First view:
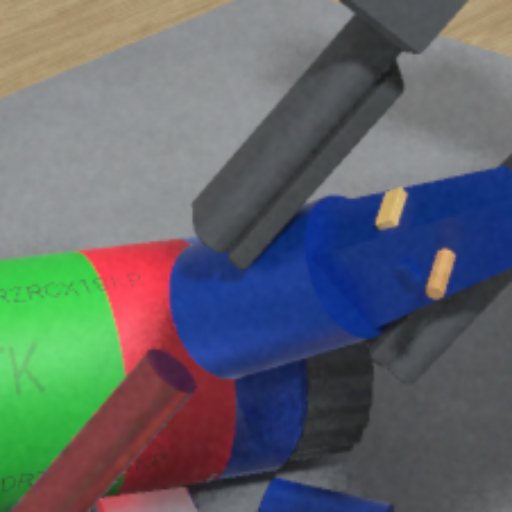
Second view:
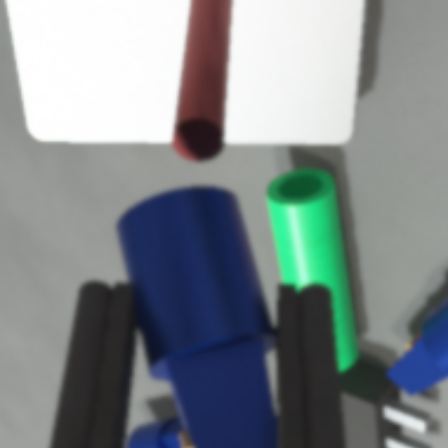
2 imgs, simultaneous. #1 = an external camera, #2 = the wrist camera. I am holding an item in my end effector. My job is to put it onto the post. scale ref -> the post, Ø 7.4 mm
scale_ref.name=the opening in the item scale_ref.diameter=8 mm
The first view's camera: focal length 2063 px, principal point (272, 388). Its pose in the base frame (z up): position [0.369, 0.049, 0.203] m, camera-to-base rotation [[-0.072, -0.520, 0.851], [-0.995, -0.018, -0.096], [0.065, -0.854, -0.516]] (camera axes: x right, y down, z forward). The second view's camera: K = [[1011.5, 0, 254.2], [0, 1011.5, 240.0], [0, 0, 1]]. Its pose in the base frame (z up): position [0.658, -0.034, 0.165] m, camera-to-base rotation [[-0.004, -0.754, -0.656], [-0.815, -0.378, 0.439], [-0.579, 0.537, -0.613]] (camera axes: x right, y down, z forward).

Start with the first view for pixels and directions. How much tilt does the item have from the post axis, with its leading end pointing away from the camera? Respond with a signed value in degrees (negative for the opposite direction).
21

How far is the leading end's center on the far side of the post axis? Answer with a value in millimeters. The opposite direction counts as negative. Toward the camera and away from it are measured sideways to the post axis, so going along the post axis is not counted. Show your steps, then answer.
The first view: leading end at (214, 311), post at (171, 370)
The second view: leading end at (177, 213), post at (198, 140)
Let g be the gap along the axis, d the offset away from the first view's camera, and s the offset to the right in the first view
s ≈ -0.8 mm
In the first view it looks 8.4 mm out along the axis: 0.92 g + 0.4 d = 8.4
In the second view it looks 9.7 mm out along the axis: 0.59 g - 0.78 d + 0.2 s = 9.7
Solving: g = 11.0 mm, d = -4.3 mm
=> -4.3

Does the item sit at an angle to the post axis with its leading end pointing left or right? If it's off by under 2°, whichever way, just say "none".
left
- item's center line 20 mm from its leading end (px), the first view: (352, 266)
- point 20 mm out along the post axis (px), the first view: (275, 251)
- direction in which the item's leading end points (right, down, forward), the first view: [-0.77, 0.22, 0.60]
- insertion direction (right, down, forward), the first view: [-0.62, 0.69, 0.38]
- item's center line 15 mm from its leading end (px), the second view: (204, 321)
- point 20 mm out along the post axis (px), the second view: (188, 238)
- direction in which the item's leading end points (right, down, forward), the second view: [-0.25, -0.90, 0.35]
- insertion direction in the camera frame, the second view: [0.02, -0.66, 0.75]
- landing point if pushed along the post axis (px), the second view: (183, 161)
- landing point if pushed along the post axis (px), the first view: (157, 377)

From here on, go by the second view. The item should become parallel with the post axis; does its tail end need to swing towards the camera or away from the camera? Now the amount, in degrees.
25° towards

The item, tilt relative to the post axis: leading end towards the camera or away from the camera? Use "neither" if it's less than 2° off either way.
towards
